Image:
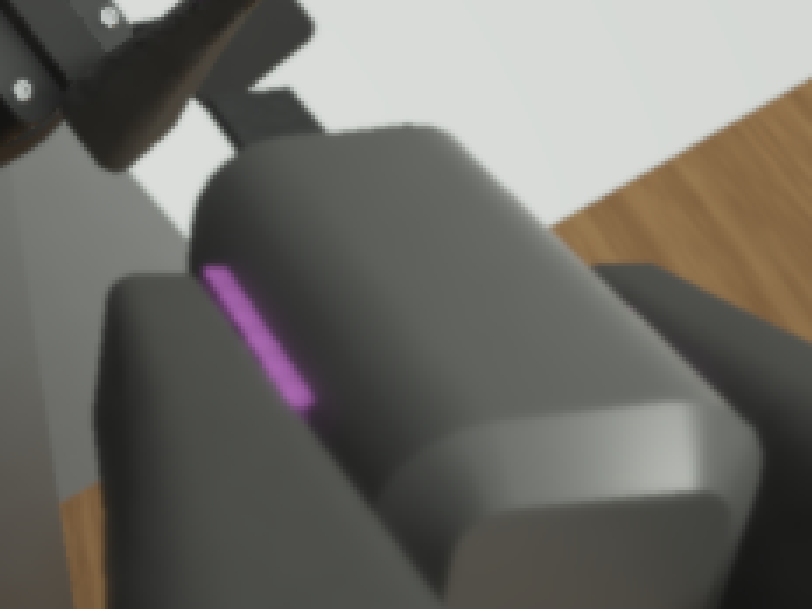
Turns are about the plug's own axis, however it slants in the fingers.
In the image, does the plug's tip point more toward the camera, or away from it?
away

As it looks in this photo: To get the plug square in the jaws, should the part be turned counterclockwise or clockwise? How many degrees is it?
clockwise, 6°

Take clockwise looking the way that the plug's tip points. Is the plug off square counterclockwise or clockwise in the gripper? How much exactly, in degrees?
counterclockwise, 6°

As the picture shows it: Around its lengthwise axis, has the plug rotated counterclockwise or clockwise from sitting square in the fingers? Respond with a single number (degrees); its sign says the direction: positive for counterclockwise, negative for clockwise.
6
